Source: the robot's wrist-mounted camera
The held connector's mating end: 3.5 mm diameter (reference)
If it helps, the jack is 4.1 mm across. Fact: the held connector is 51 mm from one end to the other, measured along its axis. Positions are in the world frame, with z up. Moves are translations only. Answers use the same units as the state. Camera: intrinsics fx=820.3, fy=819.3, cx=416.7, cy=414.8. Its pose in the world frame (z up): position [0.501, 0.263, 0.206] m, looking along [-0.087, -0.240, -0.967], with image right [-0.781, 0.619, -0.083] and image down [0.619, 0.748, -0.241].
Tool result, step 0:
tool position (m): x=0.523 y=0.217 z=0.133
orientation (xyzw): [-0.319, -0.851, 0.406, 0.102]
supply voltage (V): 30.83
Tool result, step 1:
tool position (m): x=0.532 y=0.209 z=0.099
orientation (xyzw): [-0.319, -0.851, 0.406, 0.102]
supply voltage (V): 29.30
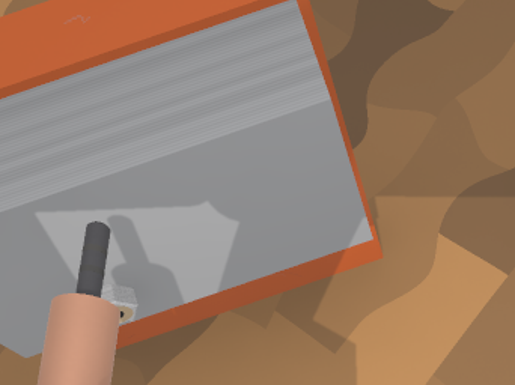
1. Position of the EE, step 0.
x=0.523 y=0.217 z=0.133

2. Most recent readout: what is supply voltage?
29.30 V

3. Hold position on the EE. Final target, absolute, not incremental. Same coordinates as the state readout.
x=0.532 y=0.209 z=0.099
